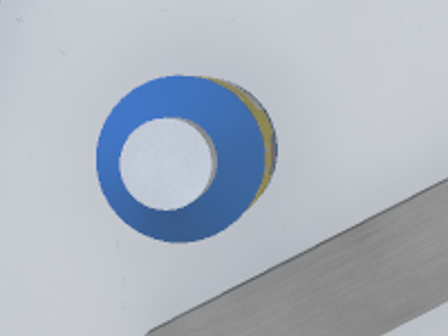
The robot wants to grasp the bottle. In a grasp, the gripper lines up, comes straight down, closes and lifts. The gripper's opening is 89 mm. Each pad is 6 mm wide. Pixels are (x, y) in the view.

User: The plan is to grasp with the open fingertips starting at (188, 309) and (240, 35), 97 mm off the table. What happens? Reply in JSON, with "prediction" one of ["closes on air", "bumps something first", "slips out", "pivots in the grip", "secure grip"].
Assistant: {"prediction": "slips out"}
